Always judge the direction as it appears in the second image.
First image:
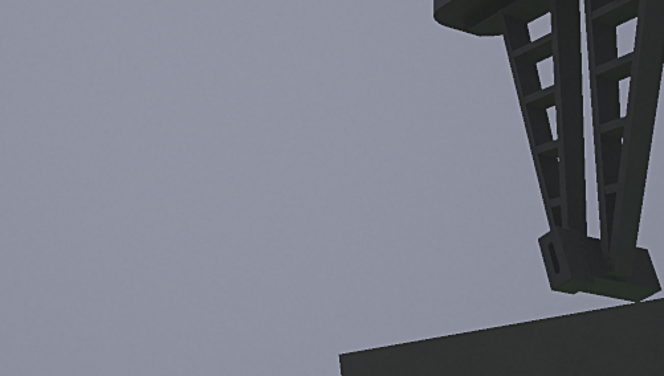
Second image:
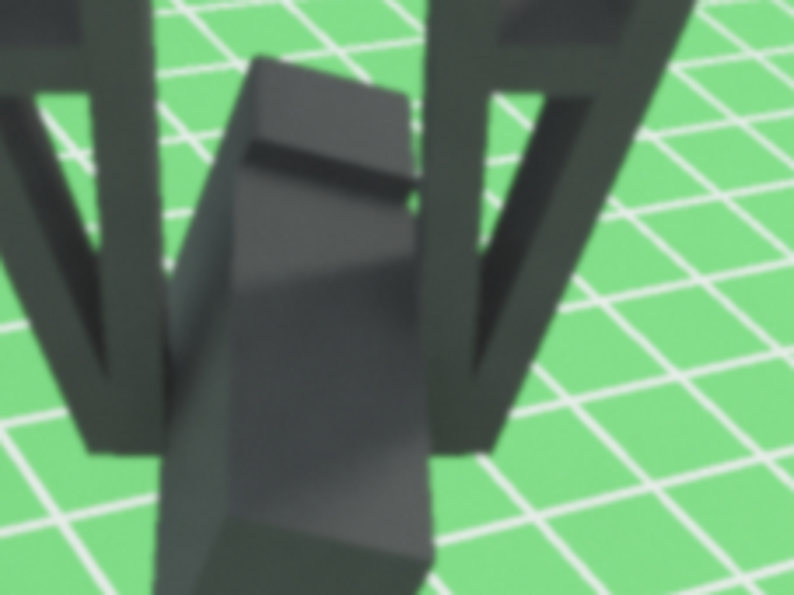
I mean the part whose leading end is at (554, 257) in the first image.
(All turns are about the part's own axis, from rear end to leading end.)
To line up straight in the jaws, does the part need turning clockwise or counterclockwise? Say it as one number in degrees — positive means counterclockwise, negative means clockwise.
18
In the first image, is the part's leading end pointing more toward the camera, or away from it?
Toward
